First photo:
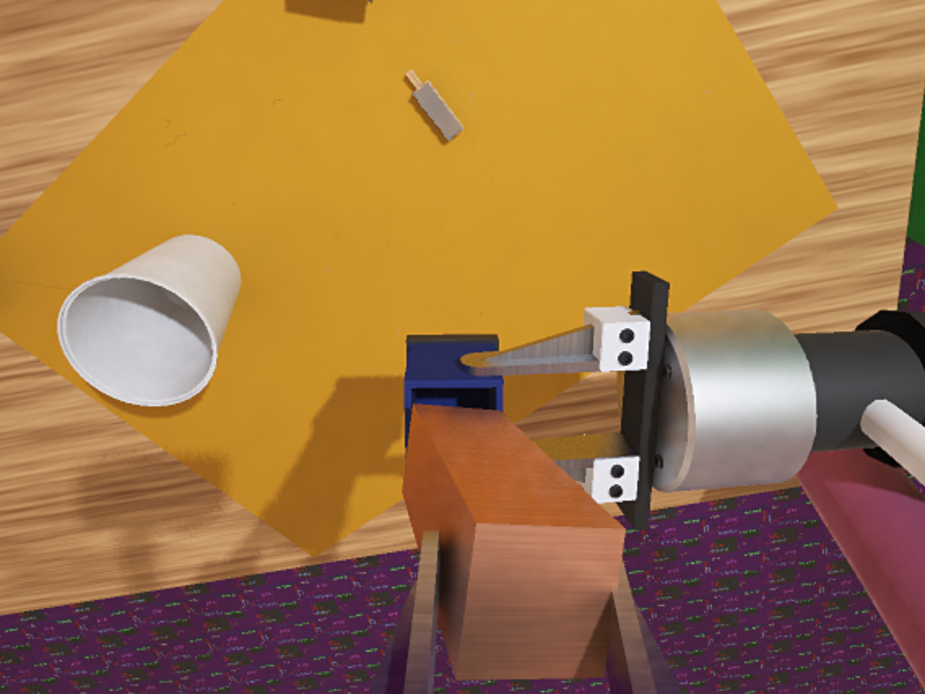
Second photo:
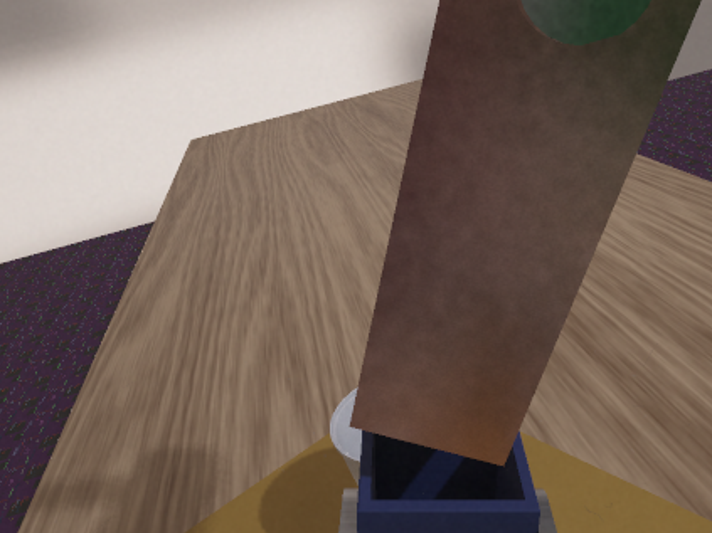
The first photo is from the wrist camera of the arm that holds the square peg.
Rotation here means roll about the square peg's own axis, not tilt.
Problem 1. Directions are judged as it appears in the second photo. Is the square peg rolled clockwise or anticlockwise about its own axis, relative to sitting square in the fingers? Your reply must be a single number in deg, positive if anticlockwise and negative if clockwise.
-7

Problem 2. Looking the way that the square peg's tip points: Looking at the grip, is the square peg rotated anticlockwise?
No

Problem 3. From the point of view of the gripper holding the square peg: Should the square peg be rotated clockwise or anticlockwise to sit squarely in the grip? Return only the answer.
Anticlockwise

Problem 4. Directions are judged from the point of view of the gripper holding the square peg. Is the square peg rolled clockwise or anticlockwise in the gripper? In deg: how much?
Clockwise, 7°
